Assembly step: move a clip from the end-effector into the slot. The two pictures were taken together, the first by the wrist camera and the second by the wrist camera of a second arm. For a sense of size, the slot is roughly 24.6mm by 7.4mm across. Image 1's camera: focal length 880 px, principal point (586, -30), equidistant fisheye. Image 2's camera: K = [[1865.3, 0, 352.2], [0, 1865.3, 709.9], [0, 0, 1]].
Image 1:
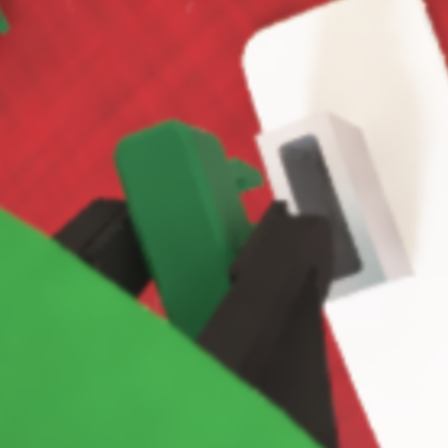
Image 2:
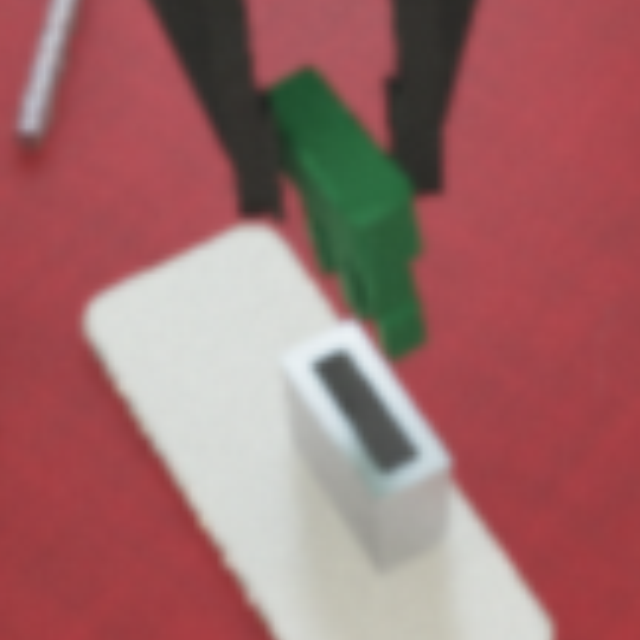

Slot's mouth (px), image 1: (319, 207)
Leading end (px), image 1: (264, 246)
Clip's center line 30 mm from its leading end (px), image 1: (204, 250)
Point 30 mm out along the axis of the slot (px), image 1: (255, 198)
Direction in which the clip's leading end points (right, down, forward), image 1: [-0.13, 0.28, 0.95]
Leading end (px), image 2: (372, 304)
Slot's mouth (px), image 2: (364, 409)
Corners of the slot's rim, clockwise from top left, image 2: (305, 363), (345, 342), (424, 456), (383, 478)
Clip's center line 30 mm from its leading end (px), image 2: (340, 174)
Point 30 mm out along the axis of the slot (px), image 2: (357, 295)
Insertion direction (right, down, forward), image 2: [0.04, 0.39, 0.92]
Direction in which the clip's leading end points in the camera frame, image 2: [0.15, 0.38, 0.91]
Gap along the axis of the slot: 18 mm
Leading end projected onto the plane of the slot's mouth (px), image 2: (375, 372)
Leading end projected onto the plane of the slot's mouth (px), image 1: (302, 246)

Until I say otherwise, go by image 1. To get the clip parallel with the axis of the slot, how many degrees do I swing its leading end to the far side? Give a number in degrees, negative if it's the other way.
-7

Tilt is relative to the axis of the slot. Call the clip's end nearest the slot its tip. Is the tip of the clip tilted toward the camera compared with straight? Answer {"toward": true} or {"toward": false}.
{"toward": false}

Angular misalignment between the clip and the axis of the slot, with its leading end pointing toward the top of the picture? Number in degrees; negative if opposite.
+1

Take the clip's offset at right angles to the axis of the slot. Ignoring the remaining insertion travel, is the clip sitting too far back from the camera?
Yes.

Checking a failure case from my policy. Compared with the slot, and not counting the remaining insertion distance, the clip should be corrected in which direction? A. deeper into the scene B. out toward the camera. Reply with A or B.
B

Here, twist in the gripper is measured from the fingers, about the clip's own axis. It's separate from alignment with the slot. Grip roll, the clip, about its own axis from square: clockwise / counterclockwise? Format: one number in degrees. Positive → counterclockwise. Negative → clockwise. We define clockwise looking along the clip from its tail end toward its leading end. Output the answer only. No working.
+23

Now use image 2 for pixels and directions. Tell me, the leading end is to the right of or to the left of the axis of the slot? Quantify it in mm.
Right, 2 mm

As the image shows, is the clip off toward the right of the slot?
Yes
